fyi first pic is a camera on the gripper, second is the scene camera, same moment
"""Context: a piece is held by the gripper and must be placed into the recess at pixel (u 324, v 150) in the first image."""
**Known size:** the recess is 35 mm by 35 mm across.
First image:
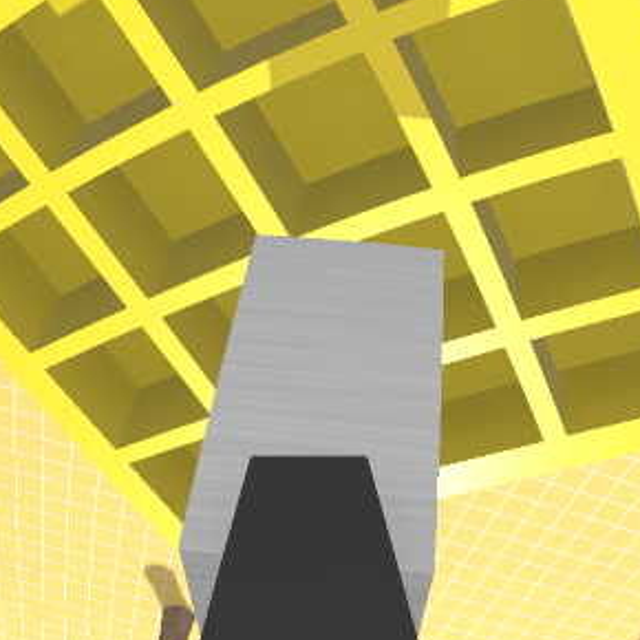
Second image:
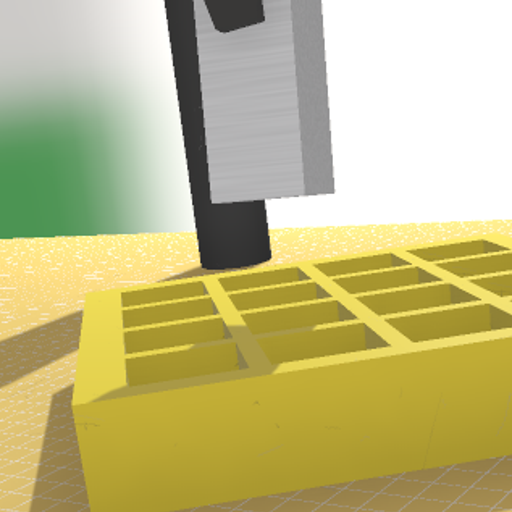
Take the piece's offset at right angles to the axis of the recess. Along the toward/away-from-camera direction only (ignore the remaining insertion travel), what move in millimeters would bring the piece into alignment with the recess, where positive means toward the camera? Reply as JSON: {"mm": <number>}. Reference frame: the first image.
{"mm": 13.6}
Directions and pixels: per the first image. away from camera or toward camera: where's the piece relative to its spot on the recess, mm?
away from camera, 13.6 mm
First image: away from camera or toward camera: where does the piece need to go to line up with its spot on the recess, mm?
toward camera, 13.6 mm
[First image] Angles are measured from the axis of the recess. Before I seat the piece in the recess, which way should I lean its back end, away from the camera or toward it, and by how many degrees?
Toward the camera, by 6 degrees.
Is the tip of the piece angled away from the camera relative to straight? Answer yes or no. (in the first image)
no
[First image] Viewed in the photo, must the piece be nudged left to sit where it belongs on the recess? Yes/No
Yes
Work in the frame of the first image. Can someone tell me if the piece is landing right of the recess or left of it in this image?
It's landing right of it.
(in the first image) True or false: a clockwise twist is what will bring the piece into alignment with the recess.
False
